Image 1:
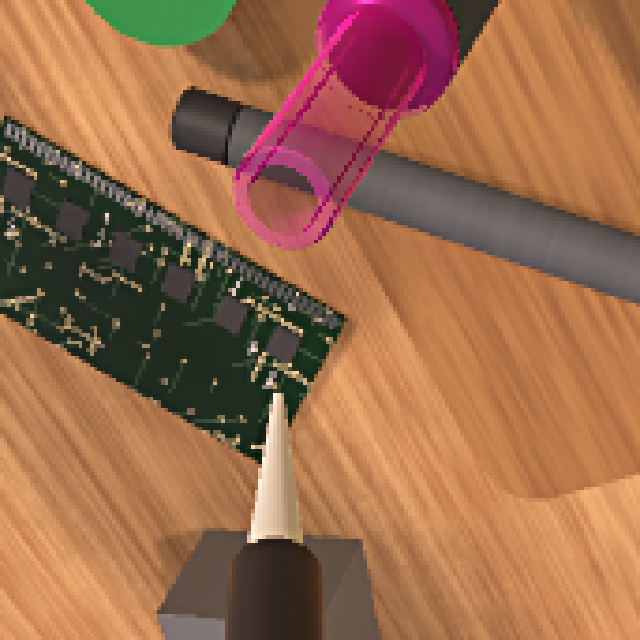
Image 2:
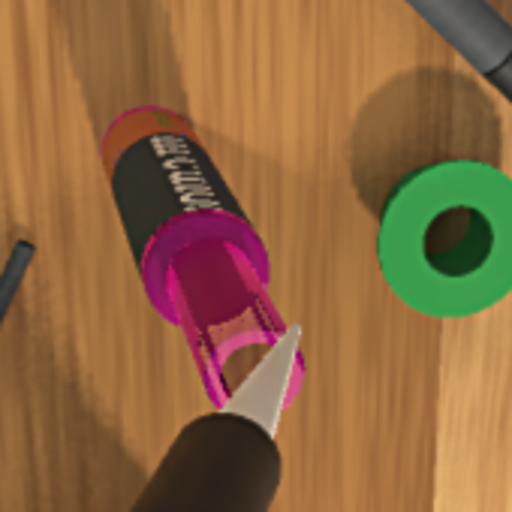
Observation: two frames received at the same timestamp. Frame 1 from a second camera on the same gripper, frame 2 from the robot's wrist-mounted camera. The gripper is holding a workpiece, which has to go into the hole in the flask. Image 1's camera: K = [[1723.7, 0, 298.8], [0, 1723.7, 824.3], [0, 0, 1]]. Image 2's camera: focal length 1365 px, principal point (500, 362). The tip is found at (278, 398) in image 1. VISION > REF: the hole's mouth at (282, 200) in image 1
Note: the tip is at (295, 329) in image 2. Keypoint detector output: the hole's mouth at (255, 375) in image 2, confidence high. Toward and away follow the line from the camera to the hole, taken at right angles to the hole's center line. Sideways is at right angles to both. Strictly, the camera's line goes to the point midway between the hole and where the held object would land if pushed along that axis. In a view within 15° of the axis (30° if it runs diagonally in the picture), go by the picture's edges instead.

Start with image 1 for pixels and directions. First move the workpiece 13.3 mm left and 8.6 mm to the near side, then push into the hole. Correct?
Not yet. Tilt the workpiece's back end 13° left and 17° to the far side, pivoting on its tip. Then make that move, and guide it straight in.
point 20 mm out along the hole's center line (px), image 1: (229, 279)
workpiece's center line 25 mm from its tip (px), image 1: (276, 498)
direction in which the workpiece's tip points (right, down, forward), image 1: [0.00, -0.66, 0.75]
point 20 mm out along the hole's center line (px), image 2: (283, 434)
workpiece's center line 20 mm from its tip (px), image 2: (267, 384)
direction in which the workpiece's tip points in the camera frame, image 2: [0.01, -0.33, 0.94]
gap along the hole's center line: 23.3 mm
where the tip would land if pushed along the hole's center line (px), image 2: (260, 269)
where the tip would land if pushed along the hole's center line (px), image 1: (335, 302)
